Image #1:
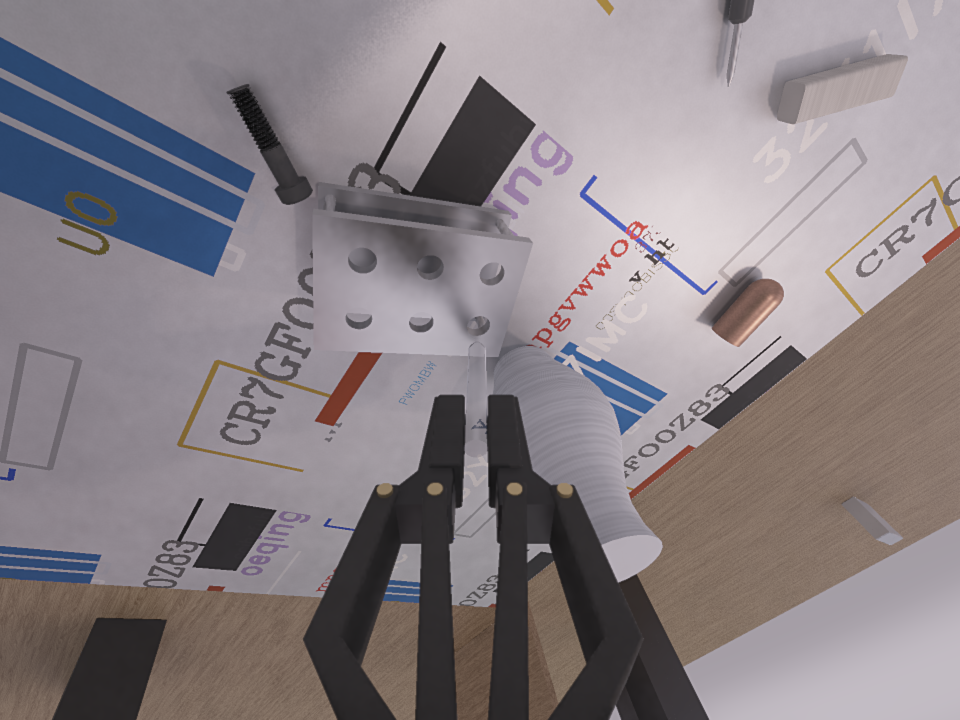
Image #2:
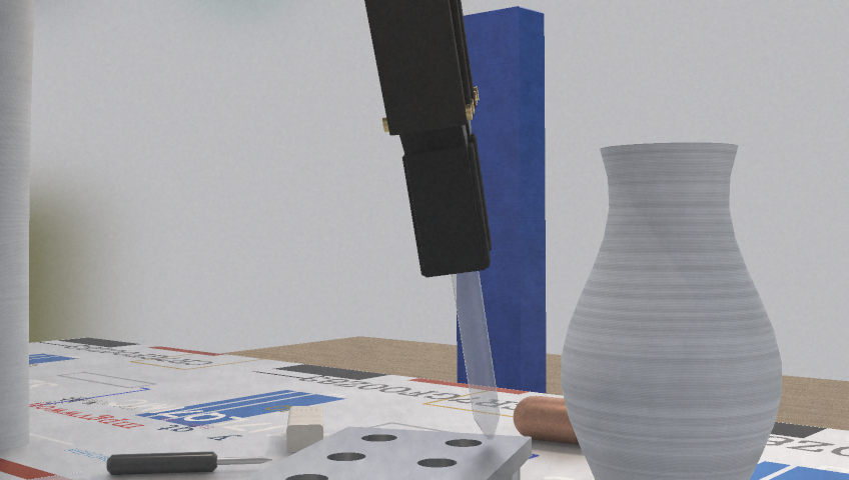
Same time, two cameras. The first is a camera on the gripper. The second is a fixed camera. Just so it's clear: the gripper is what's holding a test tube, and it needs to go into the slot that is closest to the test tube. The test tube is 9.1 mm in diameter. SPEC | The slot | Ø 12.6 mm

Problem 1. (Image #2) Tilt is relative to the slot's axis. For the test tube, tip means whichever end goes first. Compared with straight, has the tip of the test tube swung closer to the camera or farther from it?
farther

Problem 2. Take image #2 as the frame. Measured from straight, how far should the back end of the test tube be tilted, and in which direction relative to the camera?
13°, away from the camera

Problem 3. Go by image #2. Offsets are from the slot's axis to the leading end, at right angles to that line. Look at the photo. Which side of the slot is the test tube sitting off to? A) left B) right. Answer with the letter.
B

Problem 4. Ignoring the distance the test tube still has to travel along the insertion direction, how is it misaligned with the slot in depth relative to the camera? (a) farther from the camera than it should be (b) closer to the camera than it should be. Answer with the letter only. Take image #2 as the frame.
b

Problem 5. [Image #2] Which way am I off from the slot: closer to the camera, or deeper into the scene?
Closer to the camera.

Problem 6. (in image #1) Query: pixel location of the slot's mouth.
(478, 326)

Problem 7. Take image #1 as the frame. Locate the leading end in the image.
(477, 342)

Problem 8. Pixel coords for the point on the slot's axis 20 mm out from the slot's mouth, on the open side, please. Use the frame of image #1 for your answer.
(487, 348)

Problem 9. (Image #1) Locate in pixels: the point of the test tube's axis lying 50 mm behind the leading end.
(476, 398)

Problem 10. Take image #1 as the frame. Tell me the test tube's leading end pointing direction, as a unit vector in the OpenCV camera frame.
[0.00, -0.53, 0.85]

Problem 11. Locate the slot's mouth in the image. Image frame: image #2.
(463, 442)

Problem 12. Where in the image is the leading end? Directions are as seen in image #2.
(490, 438)

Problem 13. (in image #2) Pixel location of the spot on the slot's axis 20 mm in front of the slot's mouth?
(463, 384)

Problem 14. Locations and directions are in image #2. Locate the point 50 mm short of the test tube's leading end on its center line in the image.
(468, 298)

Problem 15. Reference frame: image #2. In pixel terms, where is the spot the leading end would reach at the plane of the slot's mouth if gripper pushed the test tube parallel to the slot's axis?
(490, 444)

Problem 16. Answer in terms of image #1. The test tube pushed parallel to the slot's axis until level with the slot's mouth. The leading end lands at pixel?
(476, 340)

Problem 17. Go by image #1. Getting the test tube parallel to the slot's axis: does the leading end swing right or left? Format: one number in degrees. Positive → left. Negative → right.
10
